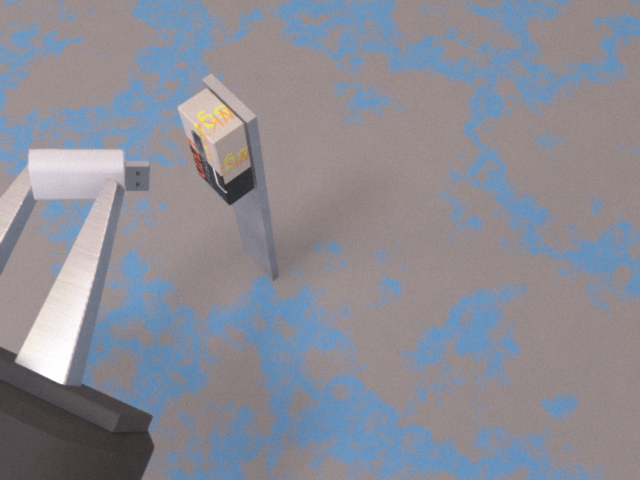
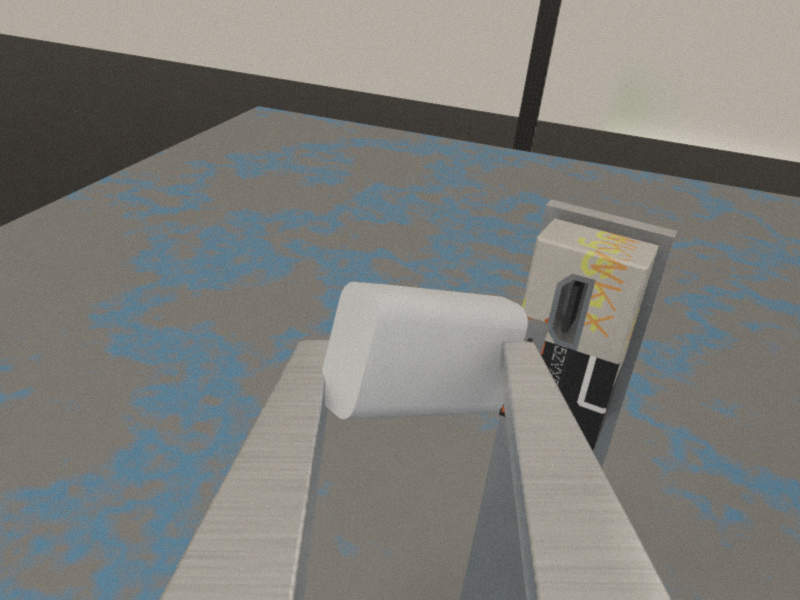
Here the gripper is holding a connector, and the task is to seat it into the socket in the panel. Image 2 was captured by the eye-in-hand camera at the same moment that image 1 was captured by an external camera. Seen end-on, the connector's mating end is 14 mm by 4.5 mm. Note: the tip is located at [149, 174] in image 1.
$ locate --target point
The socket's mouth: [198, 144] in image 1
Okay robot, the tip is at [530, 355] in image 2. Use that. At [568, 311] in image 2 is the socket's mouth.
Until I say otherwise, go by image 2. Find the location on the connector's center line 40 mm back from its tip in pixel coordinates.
[353, 350]
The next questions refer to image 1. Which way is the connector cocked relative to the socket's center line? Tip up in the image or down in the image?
Down
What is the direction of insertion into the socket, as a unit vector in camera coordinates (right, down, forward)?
[0.74, -0.59, 0.31]
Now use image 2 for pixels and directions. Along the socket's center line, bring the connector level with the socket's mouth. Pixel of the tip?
[561, 308]
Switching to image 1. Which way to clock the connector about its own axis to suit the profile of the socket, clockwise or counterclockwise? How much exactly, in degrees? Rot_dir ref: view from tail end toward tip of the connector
Clockwise, 4°
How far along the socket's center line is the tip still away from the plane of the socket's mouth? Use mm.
22.7 mm
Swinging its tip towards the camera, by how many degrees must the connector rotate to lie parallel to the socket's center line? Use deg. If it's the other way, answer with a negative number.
-5
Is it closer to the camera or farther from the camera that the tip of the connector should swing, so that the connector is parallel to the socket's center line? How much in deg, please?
Farther, 5°
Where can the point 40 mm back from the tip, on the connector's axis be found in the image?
[35, 175]
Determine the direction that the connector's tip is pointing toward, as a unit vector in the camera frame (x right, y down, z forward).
[0.95, -0.04, 0.32]
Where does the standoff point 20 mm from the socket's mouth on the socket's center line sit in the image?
[157, 173]
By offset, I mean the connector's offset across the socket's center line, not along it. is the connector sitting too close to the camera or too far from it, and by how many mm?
too far from the camera, 0.8 mm
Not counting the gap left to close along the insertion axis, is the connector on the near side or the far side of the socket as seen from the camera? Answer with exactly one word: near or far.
far
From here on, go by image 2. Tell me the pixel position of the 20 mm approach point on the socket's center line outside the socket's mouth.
[542, 352]
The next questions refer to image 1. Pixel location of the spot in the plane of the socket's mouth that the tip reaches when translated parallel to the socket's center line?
[196, 142]
